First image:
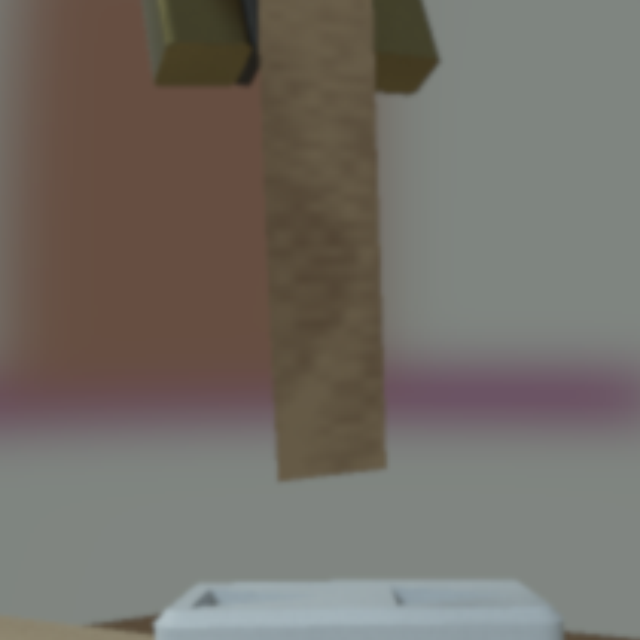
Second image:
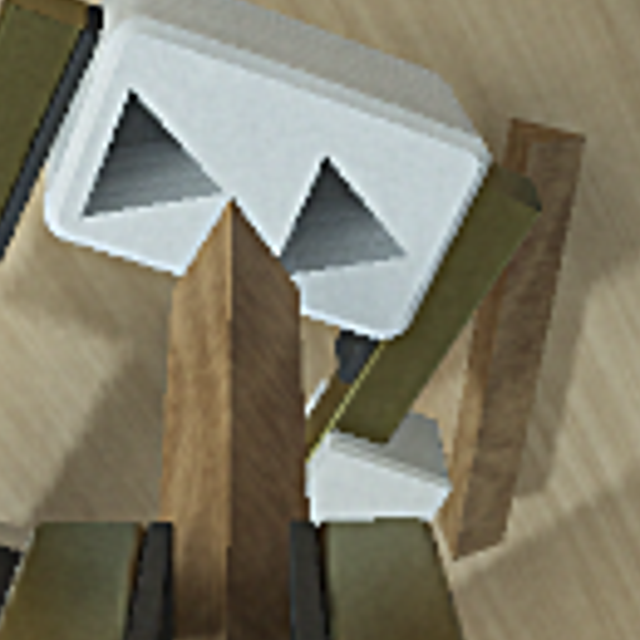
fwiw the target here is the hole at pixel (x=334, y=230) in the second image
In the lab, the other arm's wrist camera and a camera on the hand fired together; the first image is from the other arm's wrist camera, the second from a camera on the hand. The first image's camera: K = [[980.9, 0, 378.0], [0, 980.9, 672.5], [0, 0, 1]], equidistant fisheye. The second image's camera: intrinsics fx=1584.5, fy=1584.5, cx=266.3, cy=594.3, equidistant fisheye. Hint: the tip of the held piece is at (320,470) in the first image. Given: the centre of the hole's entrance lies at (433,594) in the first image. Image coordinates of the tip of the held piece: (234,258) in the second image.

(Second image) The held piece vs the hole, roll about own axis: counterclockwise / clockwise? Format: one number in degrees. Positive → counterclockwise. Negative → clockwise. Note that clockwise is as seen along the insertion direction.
-6
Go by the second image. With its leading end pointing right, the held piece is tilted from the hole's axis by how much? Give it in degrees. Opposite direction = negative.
7
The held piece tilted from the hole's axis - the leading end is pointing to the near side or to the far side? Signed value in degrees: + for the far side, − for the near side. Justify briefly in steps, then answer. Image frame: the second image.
Leading end at (234,258)
50 mm back along its center line: (231,562)
If it were straight, that would be at (282,501)
The difference has a component of 50.7 px to the far side
At about 9.09 px/mm, that's 50.7 / 9.09 = 5.6 mm
Its tail end leans asin(5.6 / 50) = 6° that way, so its leading end points to the near side
So: -6
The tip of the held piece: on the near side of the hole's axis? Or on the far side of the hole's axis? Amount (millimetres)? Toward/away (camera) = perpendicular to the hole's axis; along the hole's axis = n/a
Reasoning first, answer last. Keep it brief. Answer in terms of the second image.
The second image: leading end at (234,258), hole at (334,230)
The first image: leading end at (320,470), hole at (433,594)
Let g be the gap along the axis, d the offset away from the second image's camera, and s the offset to the right in the second image
s ≈ -12.5 mm
In the second image it looks -0.6 mm out along the axis: 0.43 g + 0.9 d + 0.06 s = -0.6
In the first image it looks 15.8 mm out along the axis: 0.99 g - 0.1 d + 0.09 s = 15.8
Solving: g = 16.3 mm, d = -7.6 mm
So: Near side, 7.6 mm
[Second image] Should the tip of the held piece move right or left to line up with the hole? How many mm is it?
Right, 12.5 mm
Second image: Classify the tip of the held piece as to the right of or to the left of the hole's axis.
Left
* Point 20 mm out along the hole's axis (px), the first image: (433,441)
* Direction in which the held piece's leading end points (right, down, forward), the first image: [0.03, 0.93, 0.37]
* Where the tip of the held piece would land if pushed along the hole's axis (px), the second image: (223,202)
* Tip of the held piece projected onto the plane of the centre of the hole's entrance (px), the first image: (321,597)
